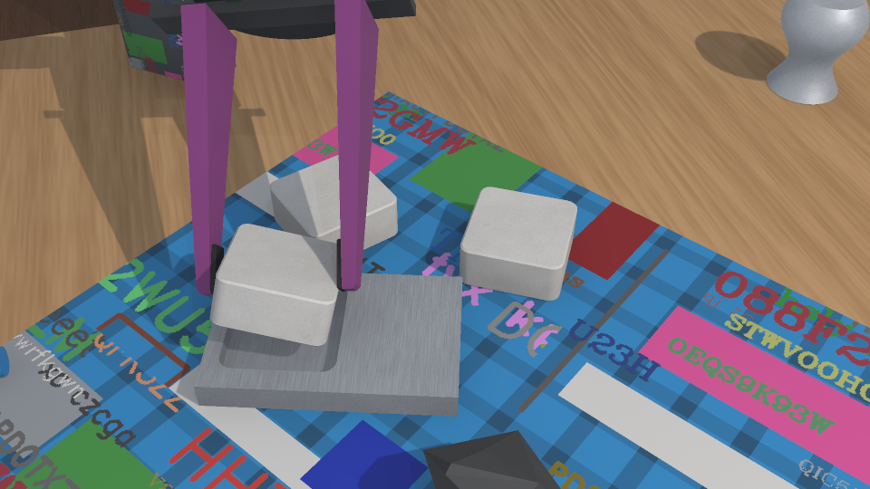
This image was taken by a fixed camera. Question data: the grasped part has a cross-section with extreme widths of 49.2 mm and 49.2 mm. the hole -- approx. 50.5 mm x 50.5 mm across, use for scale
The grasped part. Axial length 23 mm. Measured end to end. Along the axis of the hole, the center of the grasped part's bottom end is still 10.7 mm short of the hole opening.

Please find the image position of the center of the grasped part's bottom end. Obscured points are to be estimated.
x=276, y=304
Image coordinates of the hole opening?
x=285, y=324
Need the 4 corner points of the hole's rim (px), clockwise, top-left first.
x=240, y=281, x=349, y=285, x=335, y=372, x=216, y=367
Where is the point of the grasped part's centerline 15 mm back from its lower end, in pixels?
x=282, y=276
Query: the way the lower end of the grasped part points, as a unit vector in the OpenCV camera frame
[-0.24, 0.84, 0.48]
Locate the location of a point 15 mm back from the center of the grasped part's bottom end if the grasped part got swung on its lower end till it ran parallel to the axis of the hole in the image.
x=272, y=280
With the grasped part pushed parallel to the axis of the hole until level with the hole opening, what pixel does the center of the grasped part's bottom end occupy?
x=279, y=320
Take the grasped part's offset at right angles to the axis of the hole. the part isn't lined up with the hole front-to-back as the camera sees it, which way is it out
back, away from the camera
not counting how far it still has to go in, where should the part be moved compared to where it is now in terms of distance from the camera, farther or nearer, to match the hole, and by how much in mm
nearer, 2.9 mm
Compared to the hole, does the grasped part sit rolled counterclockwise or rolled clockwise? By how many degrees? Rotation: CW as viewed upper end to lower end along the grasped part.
clockwise, 0.6 degrees
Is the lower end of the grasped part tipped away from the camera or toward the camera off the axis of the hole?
toward
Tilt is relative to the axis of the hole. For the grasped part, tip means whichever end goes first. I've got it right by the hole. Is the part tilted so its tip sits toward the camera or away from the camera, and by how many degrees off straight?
Tip toward the camera, 10.4°
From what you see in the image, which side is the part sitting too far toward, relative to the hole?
The left
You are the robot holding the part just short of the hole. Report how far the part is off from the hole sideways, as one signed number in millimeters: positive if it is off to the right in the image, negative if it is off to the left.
-2.2 mm
